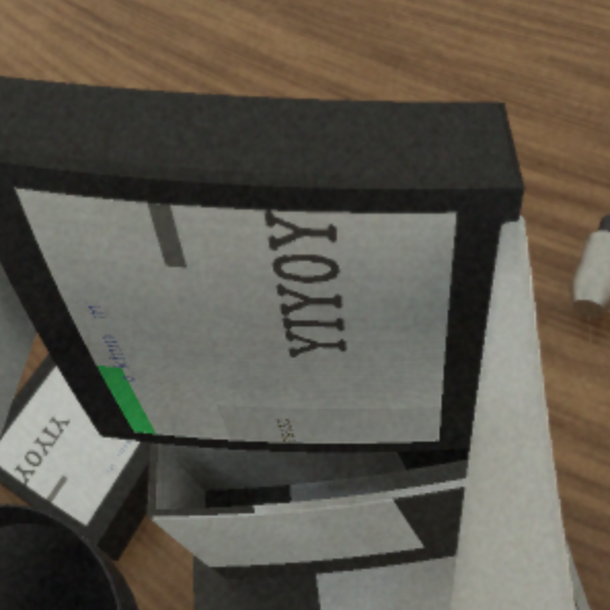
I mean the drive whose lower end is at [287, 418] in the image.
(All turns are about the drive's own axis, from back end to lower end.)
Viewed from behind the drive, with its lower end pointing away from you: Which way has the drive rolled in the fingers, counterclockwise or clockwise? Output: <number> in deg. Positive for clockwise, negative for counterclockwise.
-14.1
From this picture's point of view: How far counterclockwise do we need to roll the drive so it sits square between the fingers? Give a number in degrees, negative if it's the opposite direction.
-14.1
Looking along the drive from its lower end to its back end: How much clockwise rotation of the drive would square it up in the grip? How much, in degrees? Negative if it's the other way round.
-14.1
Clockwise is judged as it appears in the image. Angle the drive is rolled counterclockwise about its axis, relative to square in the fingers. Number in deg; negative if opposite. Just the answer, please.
14.1
